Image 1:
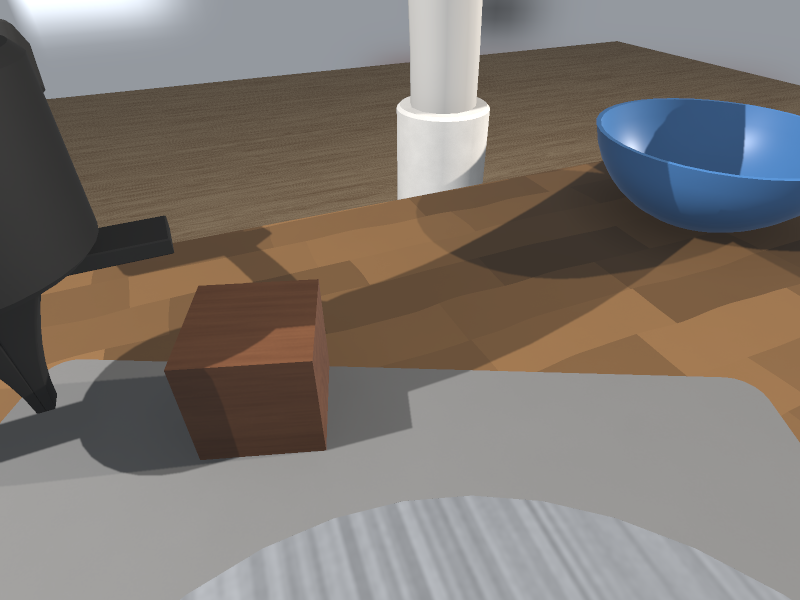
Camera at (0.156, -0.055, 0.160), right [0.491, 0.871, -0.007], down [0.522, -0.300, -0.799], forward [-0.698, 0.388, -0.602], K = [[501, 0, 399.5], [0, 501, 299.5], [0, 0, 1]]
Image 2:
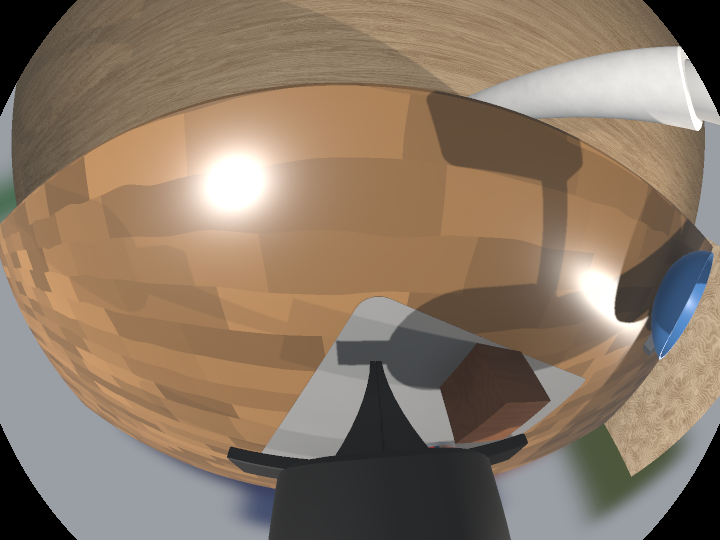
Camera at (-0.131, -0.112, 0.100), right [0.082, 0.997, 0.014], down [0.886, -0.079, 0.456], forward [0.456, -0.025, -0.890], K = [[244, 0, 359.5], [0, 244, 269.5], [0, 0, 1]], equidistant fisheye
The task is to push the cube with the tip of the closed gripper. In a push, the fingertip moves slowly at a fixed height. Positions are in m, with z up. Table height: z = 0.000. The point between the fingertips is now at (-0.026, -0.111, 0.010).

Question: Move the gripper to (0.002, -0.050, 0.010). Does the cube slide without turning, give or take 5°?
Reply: Yes.

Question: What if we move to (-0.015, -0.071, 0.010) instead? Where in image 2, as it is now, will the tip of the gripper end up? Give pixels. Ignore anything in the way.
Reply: (442, 368)

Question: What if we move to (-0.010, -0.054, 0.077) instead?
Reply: (502, 465)
